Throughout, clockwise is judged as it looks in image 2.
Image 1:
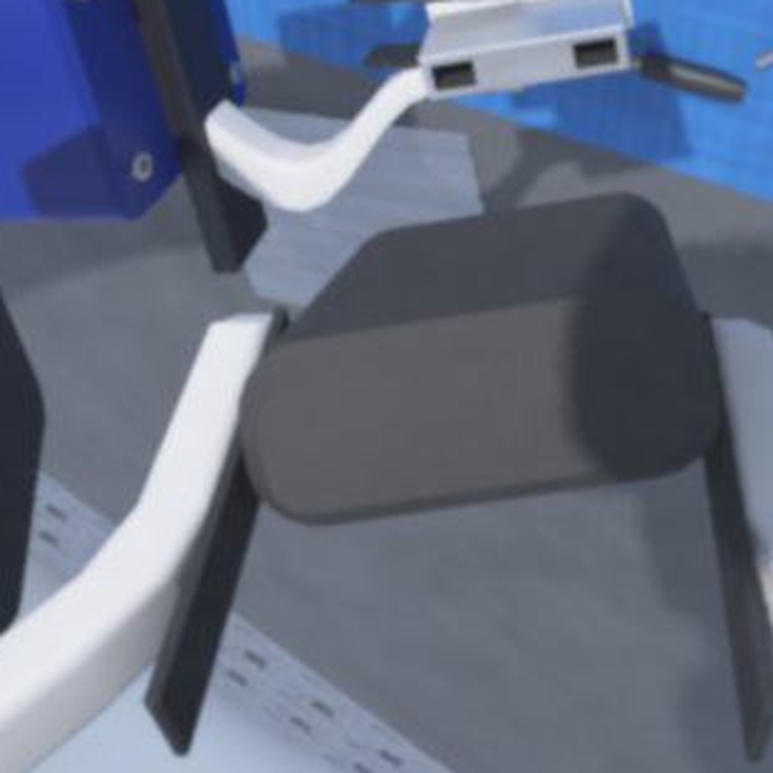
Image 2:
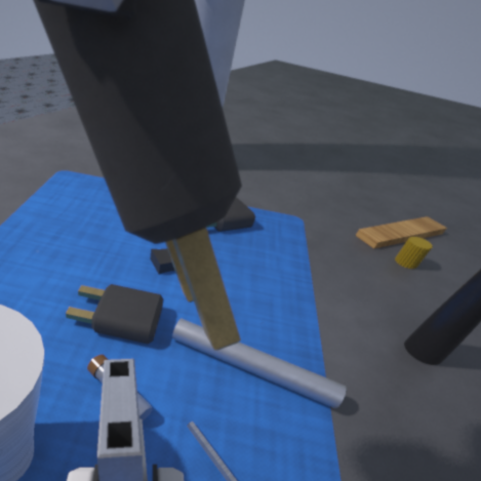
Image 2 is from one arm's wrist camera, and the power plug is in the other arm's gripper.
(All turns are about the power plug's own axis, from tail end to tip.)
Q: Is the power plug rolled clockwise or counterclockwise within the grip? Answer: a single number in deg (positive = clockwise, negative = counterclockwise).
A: -10

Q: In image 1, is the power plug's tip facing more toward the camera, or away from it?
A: away
